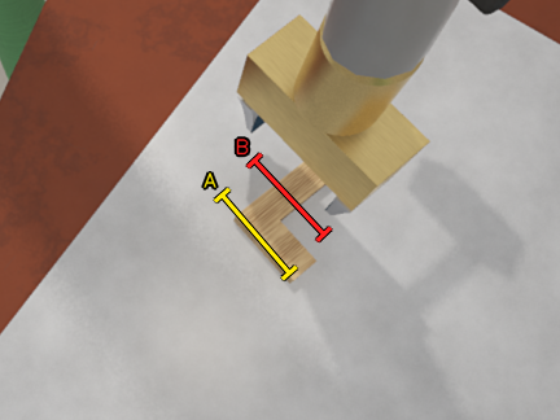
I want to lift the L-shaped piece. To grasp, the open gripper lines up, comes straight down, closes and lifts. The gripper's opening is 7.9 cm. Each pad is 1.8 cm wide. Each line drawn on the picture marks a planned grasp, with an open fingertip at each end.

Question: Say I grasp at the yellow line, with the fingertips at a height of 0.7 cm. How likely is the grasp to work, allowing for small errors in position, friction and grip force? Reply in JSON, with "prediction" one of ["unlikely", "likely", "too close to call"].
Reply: {"prediction": "unlikely"}
